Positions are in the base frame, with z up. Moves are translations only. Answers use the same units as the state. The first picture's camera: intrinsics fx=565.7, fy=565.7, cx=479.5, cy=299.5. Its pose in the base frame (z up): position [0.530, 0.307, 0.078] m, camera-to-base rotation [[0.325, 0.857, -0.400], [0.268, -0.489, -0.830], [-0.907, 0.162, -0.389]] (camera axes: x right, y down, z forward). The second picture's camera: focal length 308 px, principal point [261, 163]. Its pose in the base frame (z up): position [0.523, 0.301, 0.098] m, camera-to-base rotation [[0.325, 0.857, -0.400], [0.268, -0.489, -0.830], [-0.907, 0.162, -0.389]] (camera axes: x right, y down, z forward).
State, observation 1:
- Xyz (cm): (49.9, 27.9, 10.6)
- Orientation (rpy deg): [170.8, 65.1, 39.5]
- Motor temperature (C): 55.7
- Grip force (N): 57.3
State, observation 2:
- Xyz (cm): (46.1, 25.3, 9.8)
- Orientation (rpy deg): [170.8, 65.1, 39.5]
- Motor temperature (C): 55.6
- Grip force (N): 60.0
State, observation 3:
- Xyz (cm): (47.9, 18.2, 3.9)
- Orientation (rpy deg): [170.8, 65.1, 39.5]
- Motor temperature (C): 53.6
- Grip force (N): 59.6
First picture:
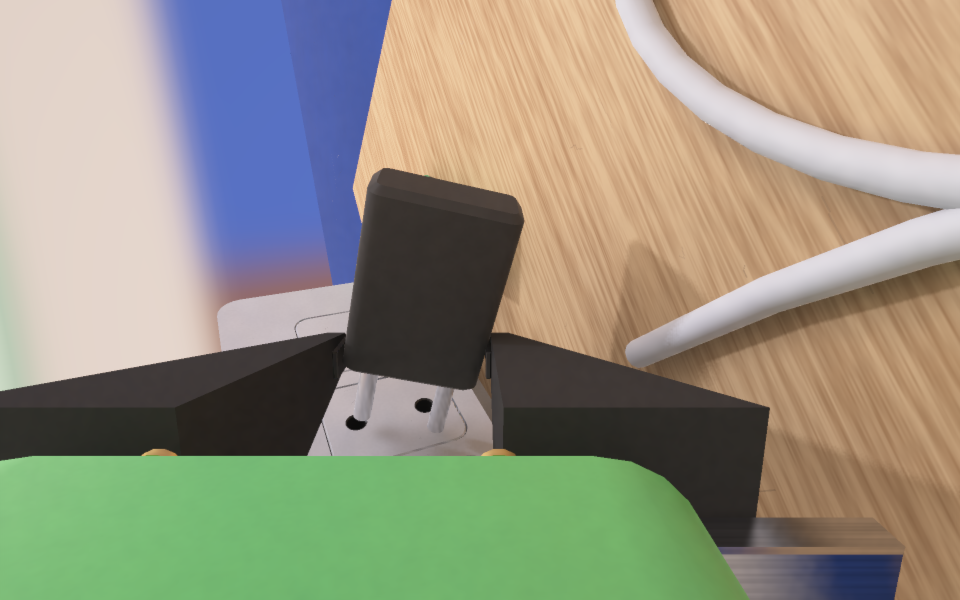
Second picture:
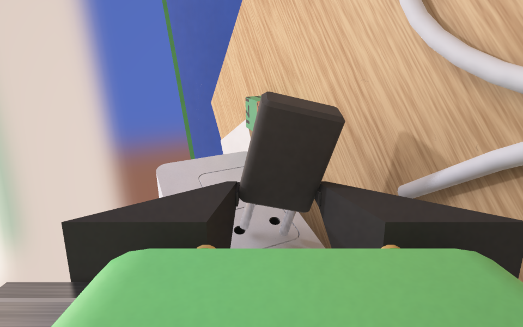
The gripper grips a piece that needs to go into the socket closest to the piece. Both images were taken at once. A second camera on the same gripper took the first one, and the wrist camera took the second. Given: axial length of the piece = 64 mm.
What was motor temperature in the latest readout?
53.6 C
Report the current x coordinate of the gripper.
47.9 cm
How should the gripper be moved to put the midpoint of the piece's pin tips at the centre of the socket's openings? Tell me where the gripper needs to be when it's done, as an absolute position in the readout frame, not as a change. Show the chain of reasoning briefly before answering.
Now at (47.9, 18.2, 3.9)
Move by (-0.4, -0.6, 0.0)
x: 47.9 - 0.4 = 47.5
y: 18.2 - 0.6 = 17.6
z: 3.9 + 0.0 = 3.9
Answer: (47.5, 17.6, 3.9)
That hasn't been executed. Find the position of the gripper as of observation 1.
(49.9, 27.9, 10.6)
